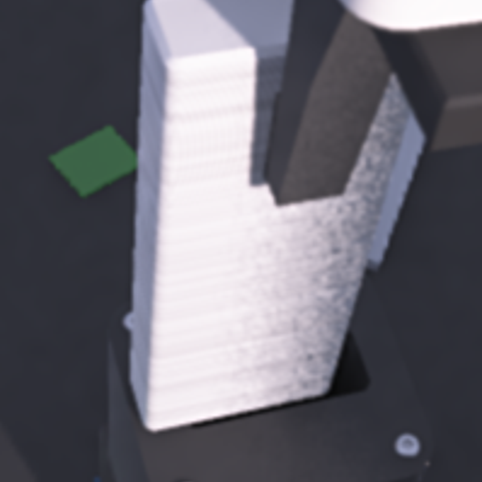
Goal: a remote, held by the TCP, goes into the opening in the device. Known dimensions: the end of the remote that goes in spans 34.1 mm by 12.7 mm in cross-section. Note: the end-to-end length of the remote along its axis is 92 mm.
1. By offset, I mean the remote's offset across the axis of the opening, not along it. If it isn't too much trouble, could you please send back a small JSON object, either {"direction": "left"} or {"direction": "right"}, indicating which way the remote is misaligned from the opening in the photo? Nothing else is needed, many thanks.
{"direction": "left"}
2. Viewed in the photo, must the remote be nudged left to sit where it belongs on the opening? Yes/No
No
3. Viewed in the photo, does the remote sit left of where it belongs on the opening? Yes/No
Yes
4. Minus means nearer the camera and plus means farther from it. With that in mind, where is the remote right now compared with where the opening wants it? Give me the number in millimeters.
-3.2 mm
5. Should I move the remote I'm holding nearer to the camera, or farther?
I should move it farther.
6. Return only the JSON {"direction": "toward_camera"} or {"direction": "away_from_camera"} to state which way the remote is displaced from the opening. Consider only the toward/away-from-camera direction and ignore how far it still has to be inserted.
{"direction": "toward_camera"}
